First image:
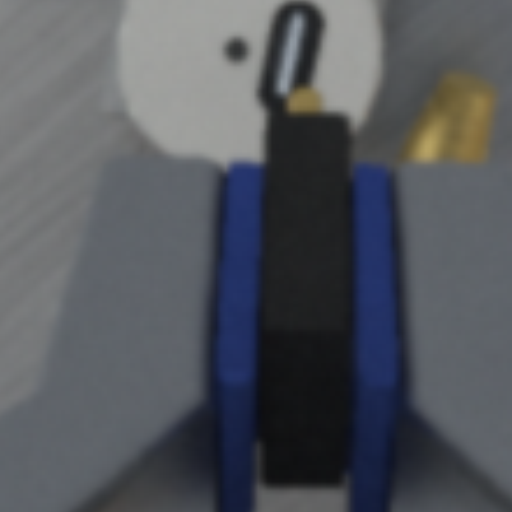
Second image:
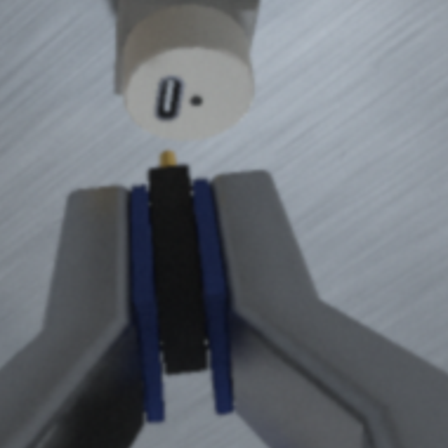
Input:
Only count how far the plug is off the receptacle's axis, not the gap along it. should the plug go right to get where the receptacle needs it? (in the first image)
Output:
no

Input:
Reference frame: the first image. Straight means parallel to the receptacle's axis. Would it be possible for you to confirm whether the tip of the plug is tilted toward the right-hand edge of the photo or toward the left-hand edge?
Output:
It is tilted toward the right-hand edge.

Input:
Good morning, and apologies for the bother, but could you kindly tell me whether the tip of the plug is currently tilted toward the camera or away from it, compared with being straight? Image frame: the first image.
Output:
Toward

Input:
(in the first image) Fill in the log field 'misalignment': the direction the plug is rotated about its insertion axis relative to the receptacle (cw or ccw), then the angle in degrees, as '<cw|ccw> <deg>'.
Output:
ccw 10
